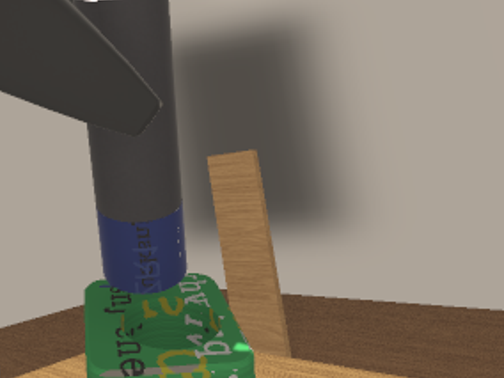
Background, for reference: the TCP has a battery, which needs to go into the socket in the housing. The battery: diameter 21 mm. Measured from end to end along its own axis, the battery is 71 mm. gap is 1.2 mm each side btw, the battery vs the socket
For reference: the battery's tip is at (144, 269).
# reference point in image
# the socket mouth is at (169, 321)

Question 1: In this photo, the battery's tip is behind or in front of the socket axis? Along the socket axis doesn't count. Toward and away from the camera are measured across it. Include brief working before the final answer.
Leading end at (144, 269), socket at (169, 321)
Gap along the axis ≈ 8.5 mm
Pushed straight in, it lands at (146, 301)
Its miss has a component of 20.0 px away from the viewer
Scale that way ≈ 2.07 px/mm
Offset = 20.0 / 2.07 = 9.7 mm
Answer: behind

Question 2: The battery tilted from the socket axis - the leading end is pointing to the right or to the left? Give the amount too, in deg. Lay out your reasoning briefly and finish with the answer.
Leading end at (144, 269)
50 mm back along its center line: (127, 78)
If it were straight, that would be at (133, 71)
The difference has a component of 5.5 px to the left
At about 4.25 px/mm, that's 5.5 / 4.25 = 1.3 mm
Its tail end leans asin(1.3 / 50) = 1° that way, so its leading end points to the right
Answer: 1° right

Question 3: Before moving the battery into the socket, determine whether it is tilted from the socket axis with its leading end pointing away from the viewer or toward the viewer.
away
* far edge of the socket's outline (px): (167, 297)
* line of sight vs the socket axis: 61°
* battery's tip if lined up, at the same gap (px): (167, 286)
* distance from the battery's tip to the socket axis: 11.1 mm
